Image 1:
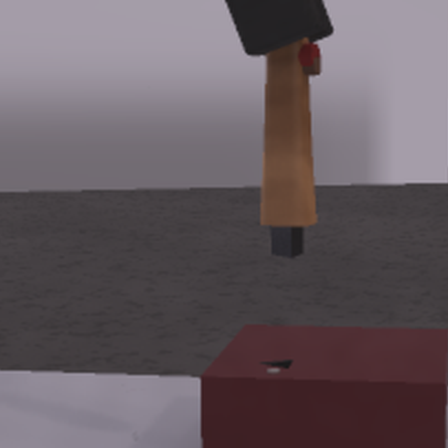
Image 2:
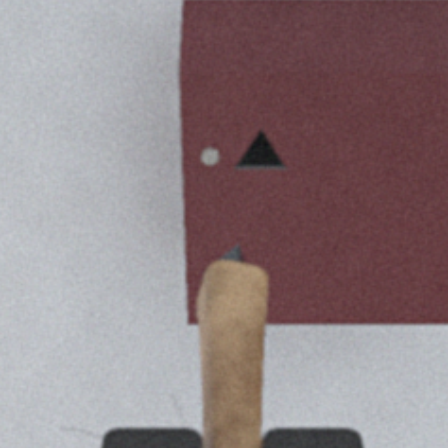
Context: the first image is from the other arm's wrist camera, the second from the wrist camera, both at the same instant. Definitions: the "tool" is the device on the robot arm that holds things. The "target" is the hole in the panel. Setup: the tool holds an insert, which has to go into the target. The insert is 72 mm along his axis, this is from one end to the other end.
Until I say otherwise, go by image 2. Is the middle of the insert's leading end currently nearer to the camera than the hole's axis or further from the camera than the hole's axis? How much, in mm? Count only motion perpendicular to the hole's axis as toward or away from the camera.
Further, 2 mm
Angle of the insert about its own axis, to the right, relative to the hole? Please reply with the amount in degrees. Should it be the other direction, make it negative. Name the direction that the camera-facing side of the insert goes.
+14.3
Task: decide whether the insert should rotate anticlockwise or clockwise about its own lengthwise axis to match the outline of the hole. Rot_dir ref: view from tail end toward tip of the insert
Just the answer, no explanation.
Anticlockwise
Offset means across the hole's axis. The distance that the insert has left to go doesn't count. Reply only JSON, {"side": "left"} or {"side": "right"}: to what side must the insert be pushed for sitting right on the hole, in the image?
{"side": "right"}
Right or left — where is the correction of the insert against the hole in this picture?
Right
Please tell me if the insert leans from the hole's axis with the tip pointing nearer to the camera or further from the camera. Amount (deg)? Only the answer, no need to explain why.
0.0°
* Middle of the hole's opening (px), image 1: (279, 363)
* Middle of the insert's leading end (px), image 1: (288, 255)
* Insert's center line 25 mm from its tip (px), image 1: (287, 91)
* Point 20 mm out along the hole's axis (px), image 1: (278, 239)
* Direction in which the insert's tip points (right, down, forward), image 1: [0.01, 0.99, 0.17]
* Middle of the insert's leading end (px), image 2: (232, 263)
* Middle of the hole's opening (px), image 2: (260, 155)
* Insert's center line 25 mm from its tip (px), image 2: (232, 420)
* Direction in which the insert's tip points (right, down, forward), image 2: [0.00, -0.76, 0.65]
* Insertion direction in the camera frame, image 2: [0.00, -0.76, 0.65]
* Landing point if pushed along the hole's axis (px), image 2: (232, 170)
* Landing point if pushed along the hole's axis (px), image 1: (289, 369)
